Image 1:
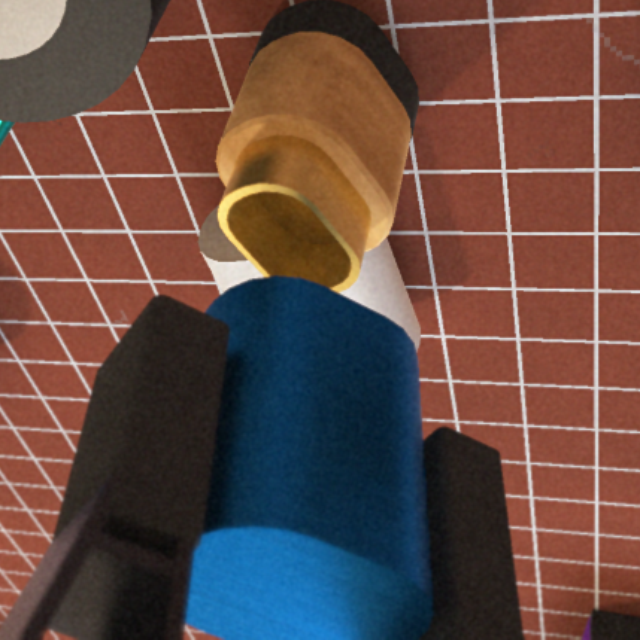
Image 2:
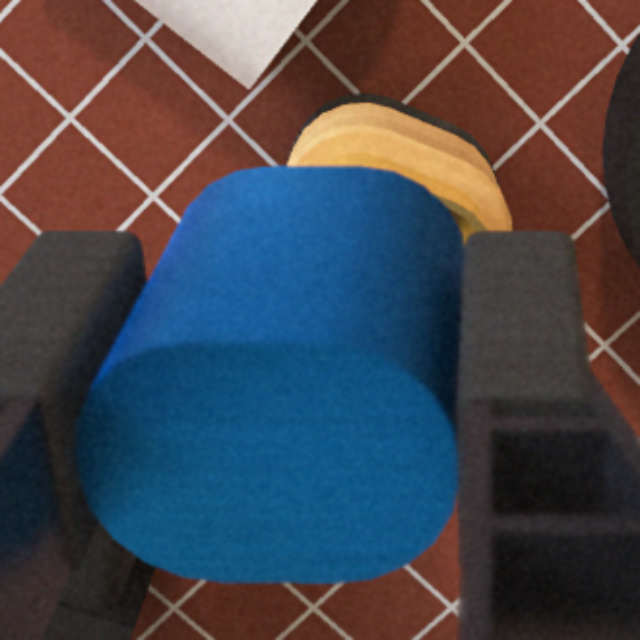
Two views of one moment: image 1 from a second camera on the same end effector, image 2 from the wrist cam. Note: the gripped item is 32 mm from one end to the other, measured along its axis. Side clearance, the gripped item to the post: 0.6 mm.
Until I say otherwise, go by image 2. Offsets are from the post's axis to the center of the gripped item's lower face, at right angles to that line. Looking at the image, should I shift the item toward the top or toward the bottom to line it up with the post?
Shift it toward the bottom of the image.
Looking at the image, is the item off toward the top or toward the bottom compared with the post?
It's off toward the top of the image.
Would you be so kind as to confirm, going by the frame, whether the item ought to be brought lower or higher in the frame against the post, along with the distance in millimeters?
Lower, 1.3 mm
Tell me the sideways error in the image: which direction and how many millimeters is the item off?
Left, 6.5 mm
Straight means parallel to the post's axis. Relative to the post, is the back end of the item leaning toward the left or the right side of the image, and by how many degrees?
Toward the left side, 4 degrees
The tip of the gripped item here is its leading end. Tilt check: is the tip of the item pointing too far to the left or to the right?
right
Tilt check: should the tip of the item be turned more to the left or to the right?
left
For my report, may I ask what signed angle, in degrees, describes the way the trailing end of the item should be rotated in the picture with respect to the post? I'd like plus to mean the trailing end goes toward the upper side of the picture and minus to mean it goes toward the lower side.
+11°
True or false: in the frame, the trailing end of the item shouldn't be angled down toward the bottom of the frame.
True
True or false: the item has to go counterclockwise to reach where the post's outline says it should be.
False.
